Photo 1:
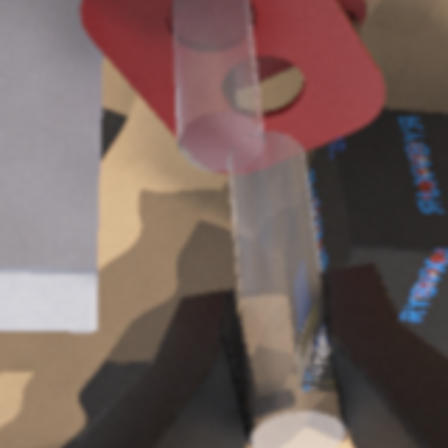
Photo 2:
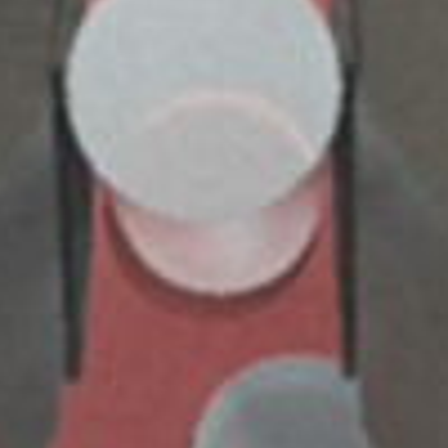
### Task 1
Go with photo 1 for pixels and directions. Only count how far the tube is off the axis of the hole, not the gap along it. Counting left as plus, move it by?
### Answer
-1 mm
